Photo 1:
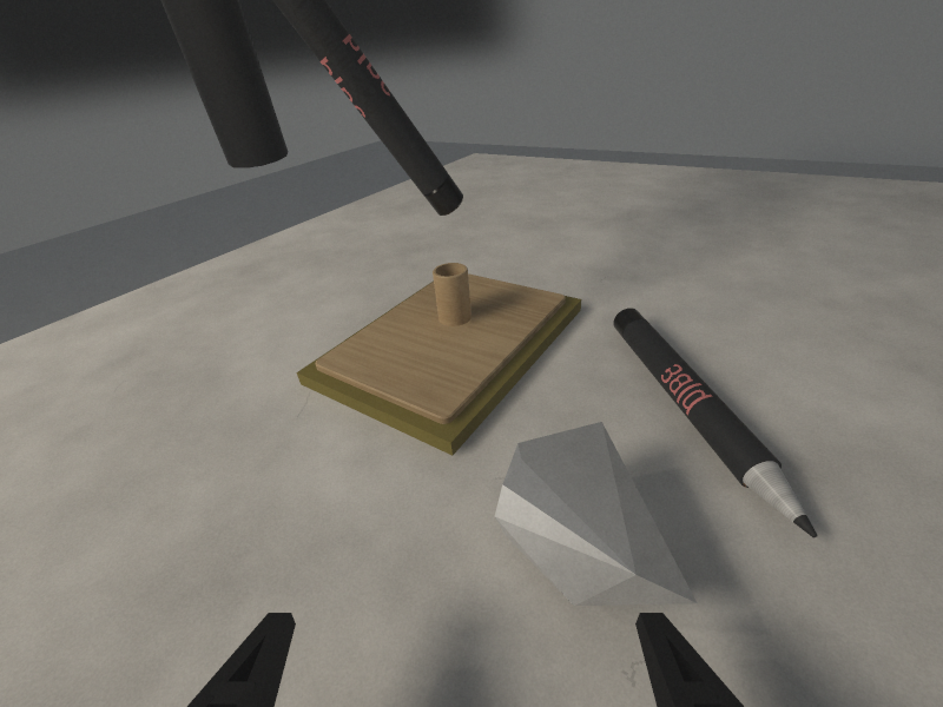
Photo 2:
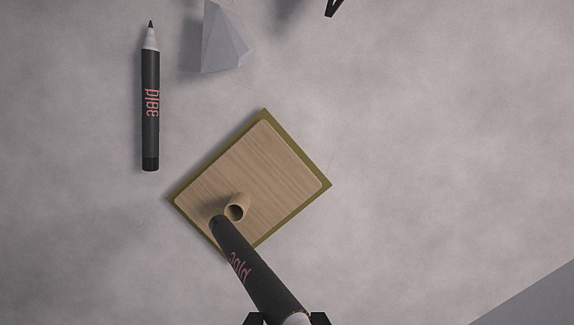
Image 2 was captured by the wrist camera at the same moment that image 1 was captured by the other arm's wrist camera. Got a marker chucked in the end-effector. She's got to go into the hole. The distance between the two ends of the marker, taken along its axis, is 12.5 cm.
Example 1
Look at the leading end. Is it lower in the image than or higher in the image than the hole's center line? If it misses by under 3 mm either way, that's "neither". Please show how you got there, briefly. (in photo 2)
Leading end at [218, 223], hole at [234, 213]
Gap along the axis ≈ 31.8 mm
Pushed straight in, it lands at [230, 206]
Its miss has a component of 6.3 px toward the top of the picture
Scale that way ≈ 1.19 px/mm
Offset = 6.3 / 1.19 = 5.3 mm
Answer: Higher
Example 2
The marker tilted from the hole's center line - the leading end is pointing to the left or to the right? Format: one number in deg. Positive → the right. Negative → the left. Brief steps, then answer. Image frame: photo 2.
Leading end at [218, 223]
50 mm back along its center line: [243, 258]
If it were straight, that would be at [188, 266]
The difference has a component of 50.7 px to the right
At about 1.98 px/mm, that's 50.7 / 1.98 = 25.6 mm
Its tail end leans asin(25.6 / 50) = 31° that way, so its leading end points to the left
Answer: -31
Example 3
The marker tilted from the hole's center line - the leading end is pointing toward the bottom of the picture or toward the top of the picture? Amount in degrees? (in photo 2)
Down, 1°
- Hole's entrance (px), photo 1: [450, 269]
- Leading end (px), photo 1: [451, 206]
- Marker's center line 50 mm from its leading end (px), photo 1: [374, 101]
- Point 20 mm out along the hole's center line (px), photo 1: [445, 229]
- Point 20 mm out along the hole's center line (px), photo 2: [227, 223]
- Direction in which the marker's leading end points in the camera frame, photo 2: [-0.48, -0.15, 0.86]
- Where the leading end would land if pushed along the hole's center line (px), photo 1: [458, 272]
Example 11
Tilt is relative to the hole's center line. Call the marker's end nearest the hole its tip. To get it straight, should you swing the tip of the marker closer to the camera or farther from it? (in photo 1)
closer
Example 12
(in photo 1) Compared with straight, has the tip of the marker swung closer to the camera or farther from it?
farther
